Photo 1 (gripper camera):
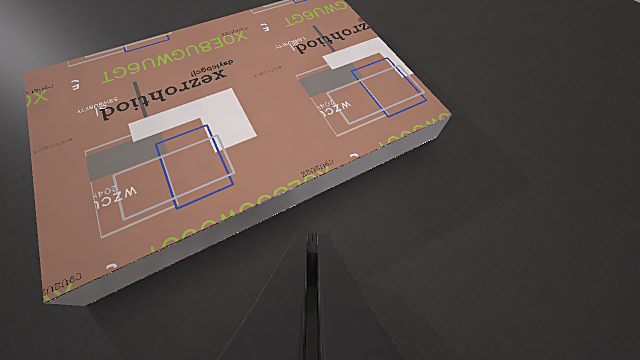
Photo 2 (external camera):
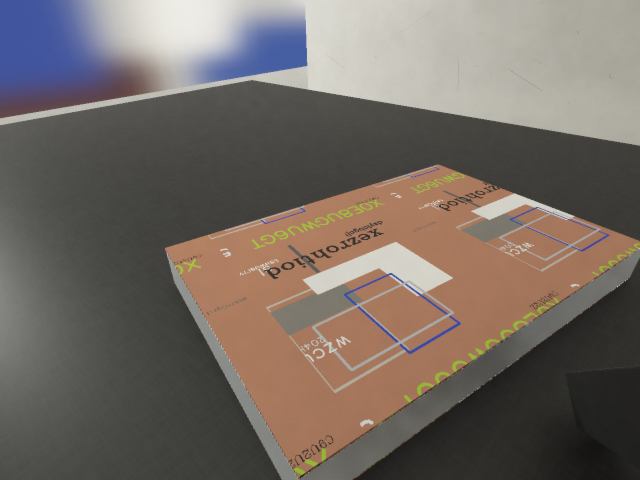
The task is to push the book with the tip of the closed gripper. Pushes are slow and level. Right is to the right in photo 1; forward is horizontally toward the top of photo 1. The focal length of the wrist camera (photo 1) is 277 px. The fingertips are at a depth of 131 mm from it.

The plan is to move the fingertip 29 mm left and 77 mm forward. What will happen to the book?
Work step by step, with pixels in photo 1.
The push goes from (312, 249) to (265, 120).
In photo 1, it goes mostly up.
The center of mass is at (238, 107).
The push's line passes right of the center of mass.
Pushing up, right of the center of mass, turns it counterclockwise.
Answer: It slides, and turns counterclockwise by about 5° (seen from above).

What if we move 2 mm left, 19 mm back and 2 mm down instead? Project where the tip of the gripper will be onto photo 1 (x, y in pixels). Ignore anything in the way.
(307, 292)

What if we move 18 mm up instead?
(313, 238)

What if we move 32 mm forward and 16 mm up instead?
(313, 173)

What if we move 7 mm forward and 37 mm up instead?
(312, 206)
